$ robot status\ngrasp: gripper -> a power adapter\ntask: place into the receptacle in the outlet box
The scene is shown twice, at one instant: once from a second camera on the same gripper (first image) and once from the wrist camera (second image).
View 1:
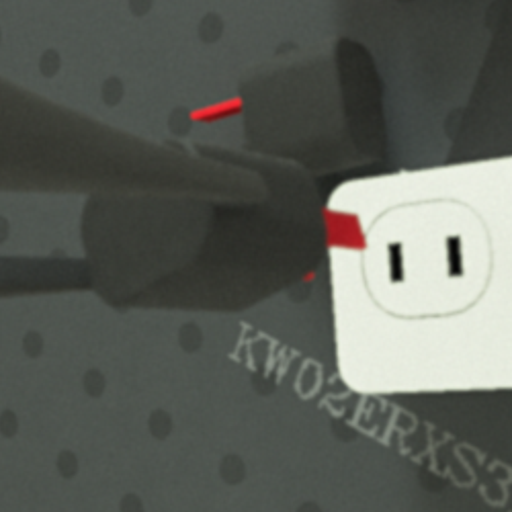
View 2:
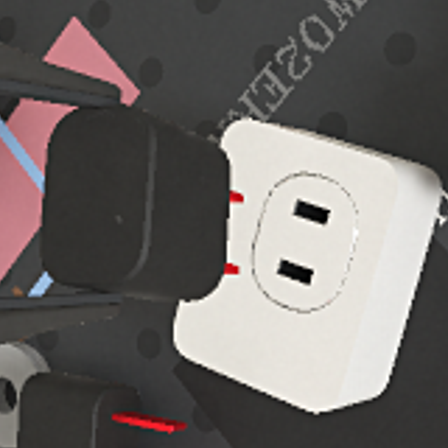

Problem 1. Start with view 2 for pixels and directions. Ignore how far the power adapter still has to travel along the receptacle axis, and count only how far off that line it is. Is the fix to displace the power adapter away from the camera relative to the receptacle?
Yes
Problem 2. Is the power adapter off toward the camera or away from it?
toward
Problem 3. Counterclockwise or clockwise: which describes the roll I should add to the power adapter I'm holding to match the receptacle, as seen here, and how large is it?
Clockwise, 17°.
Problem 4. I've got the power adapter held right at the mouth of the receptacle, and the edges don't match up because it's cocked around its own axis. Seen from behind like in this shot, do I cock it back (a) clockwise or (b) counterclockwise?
a
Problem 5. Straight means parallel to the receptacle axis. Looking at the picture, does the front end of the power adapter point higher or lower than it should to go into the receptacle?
lower
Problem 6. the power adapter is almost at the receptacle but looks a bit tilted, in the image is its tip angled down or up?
its tip is angled down.
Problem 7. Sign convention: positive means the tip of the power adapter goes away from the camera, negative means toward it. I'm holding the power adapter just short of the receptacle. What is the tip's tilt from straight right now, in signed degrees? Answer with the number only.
6
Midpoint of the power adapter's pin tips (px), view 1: (333, 247)
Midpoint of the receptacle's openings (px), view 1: (424, 259)
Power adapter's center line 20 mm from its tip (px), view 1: (254, 237)
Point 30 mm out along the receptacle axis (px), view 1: (348, 256)
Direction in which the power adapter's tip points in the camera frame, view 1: [0.63, 0.05, 0.77]
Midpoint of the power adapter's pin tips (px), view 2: (226, 234)
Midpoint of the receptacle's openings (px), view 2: (303, 242)
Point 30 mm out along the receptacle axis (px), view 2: (223, 241)
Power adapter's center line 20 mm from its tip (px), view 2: (172, 218)
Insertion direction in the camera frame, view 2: [0.51, 0.00, 0.86]
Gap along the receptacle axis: 32.0 mm
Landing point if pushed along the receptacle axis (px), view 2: (311, 236)
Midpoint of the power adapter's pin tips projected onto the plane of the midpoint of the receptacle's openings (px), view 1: (416, 252)
